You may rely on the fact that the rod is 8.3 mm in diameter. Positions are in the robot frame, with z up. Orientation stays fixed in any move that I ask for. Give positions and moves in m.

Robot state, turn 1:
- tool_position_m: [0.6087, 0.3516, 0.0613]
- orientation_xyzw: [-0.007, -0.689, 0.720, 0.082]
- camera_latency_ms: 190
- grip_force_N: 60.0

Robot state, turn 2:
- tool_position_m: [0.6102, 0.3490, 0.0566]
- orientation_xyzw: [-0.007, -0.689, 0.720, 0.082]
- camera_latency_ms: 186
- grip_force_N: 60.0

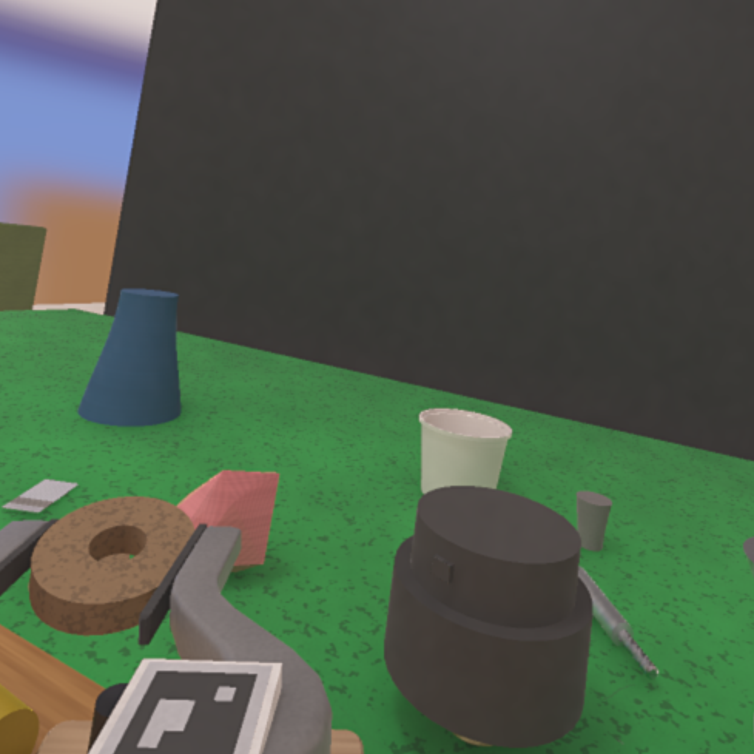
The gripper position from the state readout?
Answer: [0.6102, 0.3490, 0.0566]
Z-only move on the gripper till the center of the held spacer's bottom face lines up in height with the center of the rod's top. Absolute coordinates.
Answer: [0.6102, 0.3490, 0.0371]
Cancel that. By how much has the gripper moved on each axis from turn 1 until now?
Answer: [0.0015, -0.0026, -0.0047]
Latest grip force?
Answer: 60.0 N
